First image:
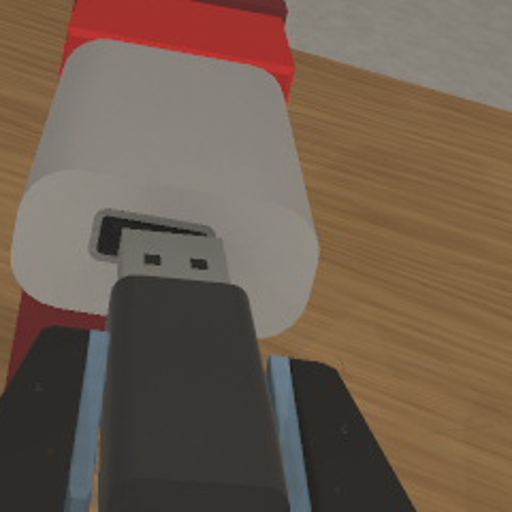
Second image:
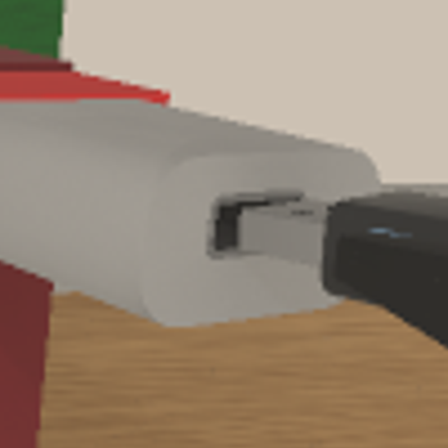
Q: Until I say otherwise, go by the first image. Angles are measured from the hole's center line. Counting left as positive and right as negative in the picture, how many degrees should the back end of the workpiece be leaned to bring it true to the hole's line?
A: 4°

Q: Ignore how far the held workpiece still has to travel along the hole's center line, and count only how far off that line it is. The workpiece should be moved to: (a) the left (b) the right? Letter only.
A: a

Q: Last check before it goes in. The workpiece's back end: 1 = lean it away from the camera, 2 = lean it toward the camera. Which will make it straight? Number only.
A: 1

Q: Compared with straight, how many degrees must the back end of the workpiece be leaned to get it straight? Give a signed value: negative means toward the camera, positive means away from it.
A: +3°
